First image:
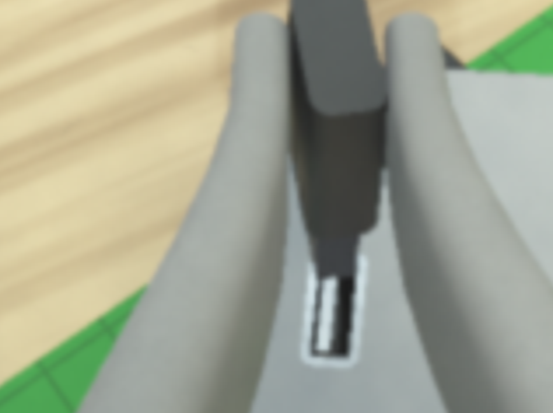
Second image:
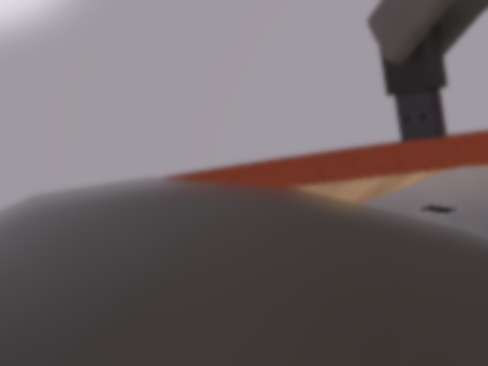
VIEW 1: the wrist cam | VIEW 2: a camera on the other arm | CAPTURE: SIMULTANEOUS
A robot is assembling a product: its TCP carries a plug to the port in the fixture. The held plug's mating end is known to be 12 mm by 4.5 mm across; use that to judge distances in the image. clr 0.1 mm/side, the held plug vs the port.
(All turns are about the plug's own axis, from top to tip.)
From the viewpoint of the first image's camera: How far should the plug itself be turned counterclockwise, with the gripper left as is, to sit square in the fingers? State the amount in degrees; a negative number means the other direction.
-9.3
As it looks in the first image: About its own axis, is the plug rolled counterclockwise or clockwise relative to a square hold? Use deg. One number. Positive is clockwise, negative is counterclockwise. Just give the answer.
-9.3
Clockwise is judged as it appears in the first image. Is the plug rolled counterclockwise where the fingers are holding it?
Yes
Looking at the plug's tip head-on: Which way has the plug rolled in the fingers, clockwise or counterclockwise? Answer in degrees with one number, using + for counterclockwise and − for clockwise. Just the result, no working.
-9.3
